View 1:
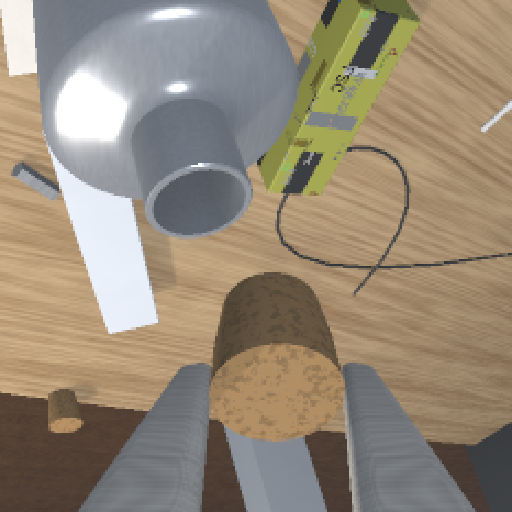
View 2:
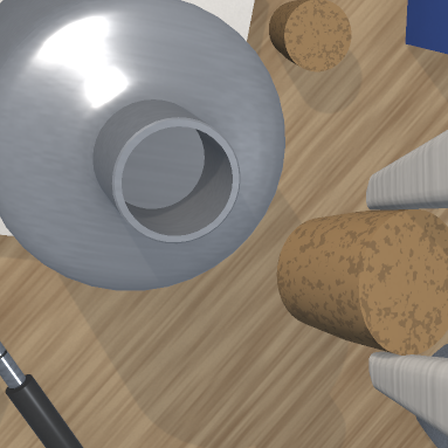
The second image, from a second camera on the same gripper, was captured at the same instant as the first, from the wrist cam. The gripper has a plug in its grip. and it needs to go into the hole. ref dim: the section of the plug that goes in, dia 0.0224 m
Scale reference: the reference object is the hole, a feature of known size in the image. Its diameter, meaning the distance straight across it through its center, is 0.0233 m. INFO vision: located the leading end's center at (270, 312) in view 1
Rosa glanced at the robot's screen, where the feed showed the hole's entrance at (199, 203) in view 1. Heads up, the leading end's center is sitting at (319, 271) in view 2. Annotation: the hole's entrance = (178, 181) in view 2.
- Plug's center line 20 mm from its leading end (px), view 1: (276, 382)
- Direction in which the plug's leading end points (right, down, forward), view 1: [-0.05, -0.66, 0.75]
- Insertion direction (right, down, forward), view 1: [-0.26, -0.84, 0.48]
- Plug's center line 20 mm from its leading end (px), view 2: (398, 280)
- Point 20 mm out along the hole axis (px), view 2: (203, 205)
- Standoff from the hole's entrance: 44.6 mm
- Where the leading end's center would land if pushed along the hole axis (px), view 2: (246, 210)
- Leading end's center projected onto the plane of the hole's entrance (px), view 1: (220, 155)

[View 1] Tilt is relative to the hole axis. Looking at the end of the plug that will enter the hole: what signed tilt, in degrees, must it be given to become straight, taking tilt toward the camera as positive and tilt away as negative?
20.4°

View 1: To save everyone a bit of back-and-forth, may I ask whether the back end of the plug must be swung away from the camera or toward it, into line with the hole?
Away

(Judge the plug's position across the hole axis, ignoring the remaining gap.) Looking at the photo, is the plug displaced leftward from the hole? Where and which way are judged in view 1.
No

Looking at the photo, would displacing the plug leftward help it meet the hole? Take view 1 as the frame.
Yes

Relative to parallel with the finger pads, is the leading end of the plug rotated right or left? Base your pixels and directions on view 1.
Left

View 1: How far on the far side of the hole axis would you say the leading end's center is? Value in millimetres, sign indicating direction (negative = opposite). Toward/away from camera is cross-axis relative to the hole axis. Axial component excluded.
-14.1

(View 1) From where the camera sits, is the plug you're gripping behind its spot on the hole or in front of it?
In front

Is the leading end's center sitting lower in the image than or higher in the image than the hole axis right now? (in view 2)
Lower

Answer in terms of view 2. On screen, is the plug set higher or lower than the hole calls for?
lower
